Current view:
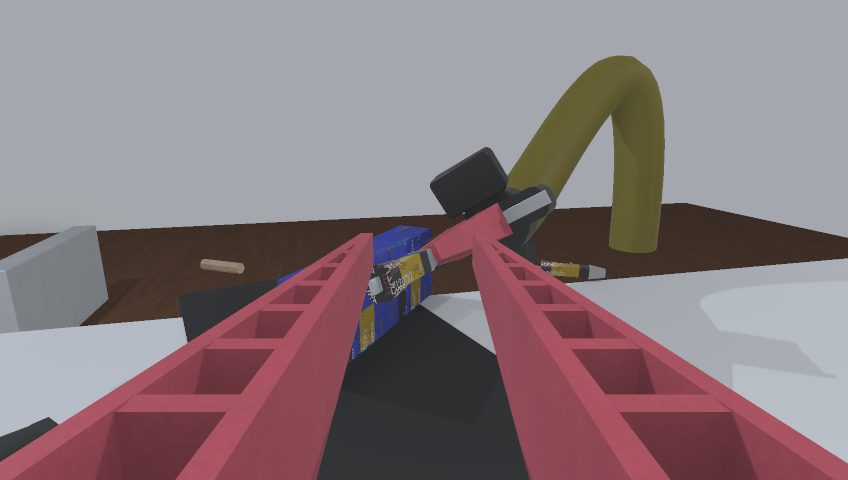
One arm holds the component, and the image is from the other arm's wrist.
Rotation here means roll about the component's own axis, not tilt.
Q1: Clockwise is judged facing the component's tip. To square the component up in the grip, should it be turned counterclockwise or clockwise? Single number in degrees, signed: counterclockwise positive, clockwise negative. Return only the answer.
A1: 13

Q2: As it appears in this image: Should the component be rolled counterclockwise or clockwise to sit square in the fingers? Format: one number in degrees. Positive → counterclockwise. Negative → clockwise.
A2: 13

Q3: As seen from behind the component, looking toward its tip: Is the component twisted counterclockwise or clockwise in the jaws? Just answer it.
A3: Counterclockwise
